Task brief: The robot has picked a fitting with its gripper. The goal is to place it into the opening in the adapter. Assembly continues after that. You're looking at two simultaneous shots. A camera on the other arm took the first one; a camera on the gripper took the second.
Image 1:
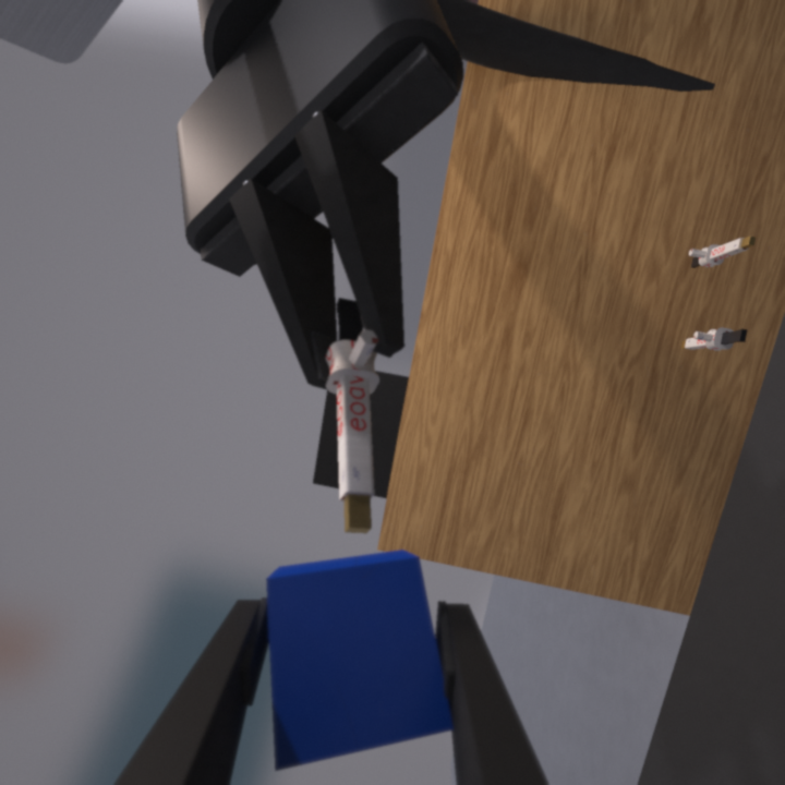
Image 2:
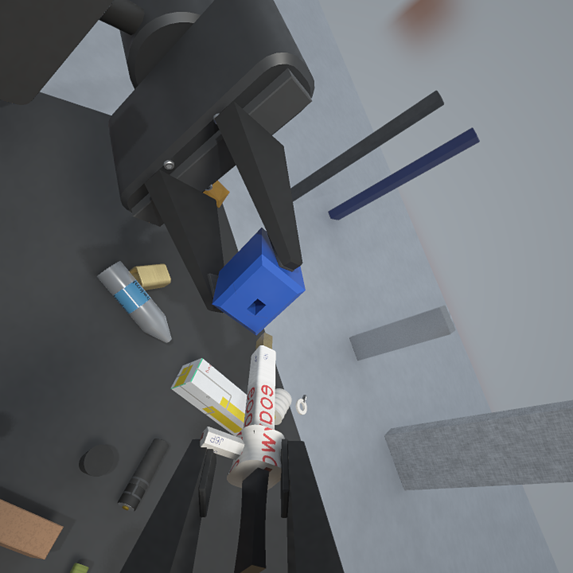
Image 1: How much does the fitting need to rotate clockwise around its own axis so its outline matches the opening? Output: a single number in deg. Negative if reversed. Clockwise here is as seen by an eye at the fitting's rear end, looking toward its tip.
11

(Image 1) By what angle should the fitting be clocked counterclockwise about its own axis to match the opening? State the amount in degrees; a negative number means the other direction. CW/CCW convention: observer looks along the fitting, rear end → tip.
-11

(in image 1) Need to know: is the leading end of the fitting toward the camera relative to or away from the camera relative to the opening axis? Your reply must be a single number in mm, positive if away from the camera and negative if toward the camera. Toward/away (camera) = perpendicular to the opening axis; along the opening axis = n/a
8.0

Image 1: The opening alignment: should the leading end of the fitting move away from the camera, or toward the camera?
Toward

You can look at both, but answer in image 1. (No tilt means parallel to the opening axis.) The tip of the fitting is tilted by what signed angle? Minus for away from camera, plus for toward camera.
+2°

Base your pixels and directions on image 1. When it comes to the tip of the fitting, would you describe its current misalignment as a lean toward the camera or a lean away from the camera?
Toward

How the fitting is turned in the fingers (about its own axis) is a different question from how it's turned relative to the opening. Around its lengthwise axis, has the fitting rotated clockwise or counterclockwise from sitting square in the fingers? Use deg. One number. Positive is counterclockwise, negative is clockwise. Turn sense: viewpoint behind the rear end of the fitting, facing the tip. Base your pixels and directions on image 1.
-30

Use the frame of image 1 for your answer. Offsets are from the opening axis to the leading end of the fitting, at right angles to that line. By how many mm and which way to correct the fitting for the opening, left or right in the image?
2.5 mm left

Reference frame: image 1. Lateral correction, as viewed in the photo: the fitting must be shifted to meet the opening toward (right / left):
Left

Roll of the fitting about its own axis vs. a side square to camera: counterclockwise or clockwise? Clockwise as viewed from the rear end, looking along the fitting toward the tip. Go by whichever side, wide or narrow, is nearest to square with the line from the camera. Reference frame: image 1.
Counterclockwise

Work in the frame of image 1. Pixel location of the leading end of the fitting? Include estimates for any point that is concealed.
(358, 530)

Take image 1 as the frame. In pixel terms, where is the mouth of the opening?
(351, 568)

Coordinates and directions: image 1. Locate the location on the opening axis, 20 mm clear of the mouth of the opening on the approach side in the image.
(340, 481)

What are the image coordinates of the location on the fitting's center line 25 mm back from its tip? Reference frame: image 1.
(354, 438)

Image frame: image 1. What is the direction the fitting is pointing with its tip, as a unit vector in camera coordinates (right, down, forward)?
[0.07, 0.83, -0.55]

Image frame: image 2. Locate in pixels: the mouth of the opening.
(256, 307)

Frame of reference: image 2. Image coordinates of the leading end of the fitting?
(264, 338)

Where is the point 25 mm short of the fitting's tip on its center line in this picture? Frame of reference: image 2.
(261, 391)

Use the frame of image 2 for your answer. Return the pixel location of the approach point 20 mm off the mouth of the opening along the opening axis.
(255, 337)

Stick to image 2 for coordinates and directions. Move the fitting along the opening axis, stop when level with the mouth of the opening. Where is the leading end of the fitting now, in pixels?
(264, 323)

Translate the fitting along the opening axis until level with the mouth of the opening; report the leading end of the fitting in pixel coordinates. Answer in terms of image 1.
(364, 573)
